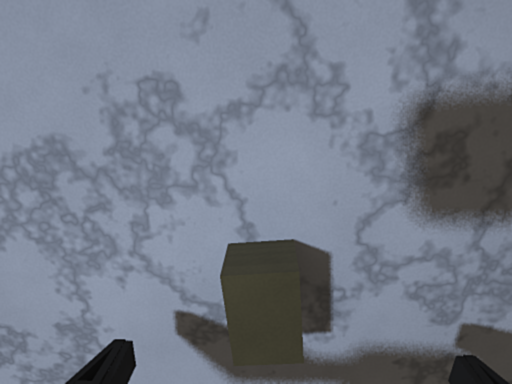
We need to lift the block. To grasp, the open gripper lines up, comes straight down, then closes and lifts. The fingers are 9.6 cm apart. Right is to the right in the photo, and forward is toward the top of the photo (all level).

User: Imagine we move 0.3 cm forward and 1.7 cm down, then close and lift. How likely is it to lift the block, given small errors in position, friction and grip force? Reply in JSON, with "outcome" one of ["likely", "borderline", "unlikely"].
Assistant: {"outcome": "likely"}

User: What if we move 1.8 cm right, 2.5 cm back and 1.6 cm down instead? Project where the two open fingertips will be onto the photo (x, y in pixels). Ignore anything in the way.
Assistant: (205, 369) and (460, 382)

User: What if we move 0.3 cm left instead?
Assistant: (125, 352) and (440, 367)
